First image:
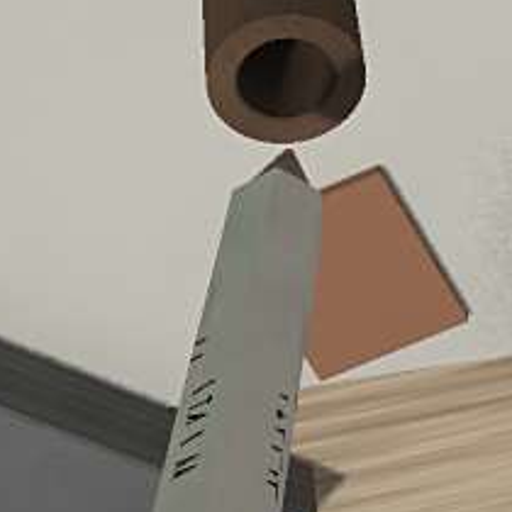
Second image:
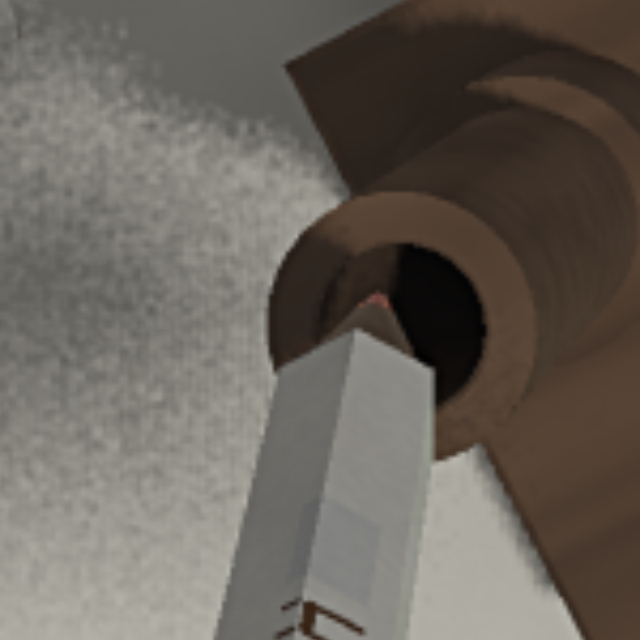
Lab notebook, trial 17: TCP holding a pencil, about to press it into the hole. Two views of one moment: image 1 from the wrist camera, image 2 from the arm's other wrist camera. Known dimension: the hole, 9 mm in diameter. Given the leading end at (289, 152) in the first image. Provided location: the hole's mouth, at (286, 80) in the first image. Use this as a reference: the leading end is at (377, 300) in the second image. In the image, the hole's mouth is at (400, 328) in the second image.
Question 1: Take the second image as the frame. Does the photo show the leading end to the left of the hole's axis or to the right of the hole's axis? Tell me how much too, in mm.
0.3 mm right
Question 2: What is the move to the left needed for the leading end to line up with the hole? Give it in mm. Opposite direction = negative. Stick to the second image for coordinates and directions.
0.3
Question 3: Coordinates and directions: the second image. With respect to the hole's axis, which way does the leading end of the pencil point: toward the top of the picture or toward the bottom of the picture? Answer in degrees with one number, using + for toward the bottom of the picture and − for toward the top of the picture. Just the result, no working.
-15
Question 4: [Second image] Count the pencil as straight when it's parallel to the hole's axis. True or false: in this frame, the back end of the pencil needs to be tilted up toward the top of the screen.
True
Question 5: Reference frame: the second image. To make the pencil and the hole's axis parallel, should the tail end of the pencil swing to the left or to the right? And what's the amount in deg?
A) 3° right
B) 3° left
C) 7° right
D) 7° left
D
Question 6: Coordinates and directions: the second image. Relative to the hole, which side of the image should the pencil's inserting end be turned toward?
Right
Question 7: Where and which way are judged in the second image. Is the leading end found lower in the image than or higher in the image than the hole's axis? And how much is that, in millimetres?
2.7 mm higher
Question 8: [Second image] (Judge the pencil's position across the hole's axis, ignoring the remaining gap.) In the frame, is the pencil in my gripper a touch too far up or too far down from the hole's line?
up
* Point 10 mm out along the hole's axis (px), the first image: (293, 149)
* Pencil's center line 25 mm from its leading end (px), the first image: (262, 286)
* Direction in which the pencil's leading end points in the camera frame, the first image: [0.01, -0.28, 0.96]
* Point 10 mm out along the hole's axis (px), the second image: (358, 364)
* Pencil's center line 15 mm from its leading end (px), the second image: (352, 435)
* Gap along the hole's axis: 6.9 mm
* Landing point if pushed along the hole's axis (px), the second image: (406, 278)
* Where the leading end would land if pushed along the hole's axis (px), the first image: (284, 104)
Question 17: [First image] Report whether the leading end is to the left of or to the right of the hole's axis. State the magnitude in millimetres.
0.4 mm left
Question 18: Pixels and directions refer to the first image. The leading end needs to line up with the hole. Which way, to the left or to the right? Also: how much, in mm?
0.4 mm right
